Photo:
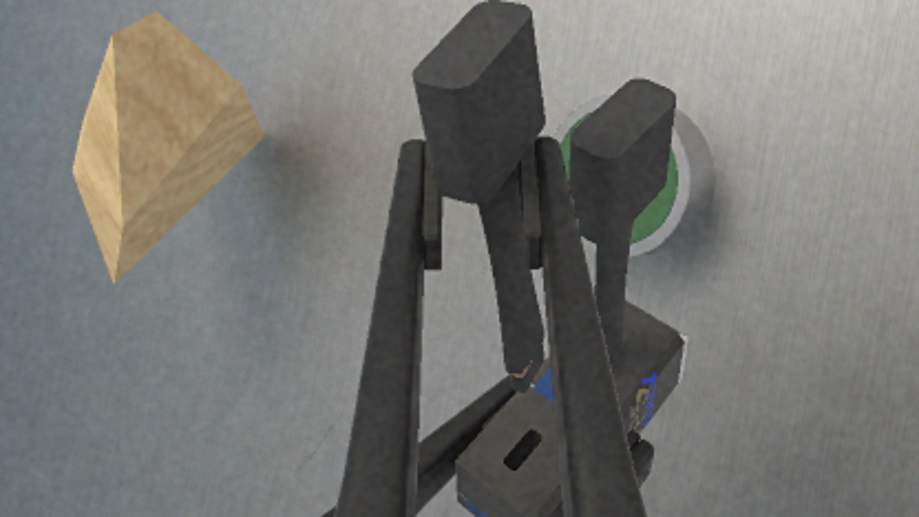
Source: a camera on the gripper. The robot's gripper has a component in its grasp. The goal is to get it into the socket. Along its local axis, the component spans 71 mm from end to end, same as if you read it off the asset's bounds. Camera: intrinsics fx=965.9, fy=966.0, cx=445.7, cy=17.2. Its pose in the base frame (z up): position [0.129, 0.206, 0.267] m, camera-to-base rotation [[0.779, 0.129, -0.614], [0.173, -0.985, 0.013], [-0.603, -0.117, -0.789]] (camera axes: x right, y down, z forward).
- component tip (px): (528, 373)
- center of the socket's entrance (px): (523, 449)
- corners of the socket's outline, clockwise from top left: (531, 427), (544, 437), (514, 472), (501, 462)
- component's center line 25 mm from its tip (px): (512, 274)
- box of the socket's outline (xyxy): [501, 427, 544, 472]
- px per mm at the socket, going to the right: 5.2
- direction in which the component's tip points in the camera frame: [0.15, 0.85, 0.51]
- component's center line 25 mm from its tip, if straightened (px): (530, 279)
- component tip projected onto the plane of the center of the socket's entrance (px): (527, 444)

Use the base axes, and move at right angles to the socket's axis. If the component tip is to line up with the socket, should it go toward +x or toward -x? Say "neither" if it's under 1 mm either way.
neither

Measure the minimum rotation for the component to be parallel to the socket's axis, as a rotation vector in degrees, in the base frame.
[-1, 4, -6]

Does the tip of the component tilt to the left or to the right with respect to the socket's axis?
right

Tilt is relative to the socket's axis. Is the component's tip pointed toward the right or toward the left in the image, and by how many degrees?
Toward the right, 7°

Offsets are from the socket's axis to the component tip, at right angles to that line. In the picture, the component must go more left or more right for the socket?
More left

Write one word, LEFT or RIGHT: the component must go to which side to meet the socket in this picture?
LEFT

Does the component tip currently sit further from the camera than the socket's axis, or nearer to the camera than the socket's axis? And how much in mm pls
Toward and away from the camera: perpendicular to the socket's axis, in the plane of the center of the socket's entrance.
1 mm further

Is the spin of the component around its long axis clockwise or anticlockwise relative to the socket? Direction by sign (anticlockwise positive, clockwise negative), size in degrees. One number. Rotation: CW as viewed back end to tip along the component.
11

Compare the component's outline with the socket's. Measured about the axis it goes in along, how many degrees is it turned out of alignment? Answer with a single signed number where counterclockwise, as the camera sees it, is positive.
+11 degrees

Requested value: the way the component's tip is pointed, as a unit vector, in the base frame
[-0.08, -0.80, -0.59]

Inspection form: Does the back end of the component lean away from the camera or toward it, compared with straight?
The back end leans 3° away from the camera.

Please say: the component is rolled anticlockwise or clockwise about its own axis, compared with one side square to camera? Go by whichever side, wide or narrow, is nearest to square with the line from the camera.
clockwise

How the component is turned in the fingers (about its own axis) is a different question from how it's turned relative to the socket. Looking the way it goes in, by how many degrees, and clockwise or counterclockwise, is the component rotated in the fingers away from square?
It's rotated 29° clockwise away from square.

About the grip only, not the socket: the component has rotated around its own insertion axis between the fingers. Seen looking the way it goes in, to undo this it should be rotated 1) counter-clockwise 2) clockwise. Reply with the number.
1
